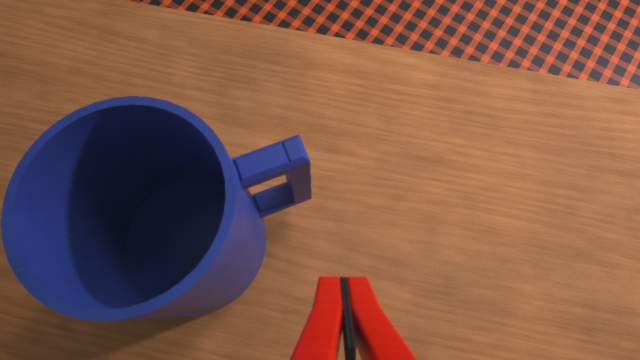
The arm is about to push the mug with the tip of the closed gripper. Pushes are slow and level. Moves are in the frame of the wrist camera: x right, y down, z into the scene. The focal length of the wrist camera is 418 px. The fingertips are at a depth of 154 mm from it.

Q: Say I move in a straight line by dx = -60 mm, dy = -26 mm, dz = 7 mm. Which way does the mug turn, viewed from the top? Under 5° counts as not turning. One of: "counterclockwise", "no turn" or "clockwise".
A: no turn

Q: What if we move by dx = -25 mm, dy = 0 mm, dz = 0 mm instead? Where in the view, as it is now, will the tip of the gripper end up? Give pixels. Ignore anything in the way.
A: (274, 288)

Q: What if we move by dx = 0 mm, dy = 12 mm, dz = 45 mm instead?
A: (337, 288)

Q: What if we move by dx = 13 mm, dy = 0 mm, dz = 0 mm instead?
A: (378, 288)
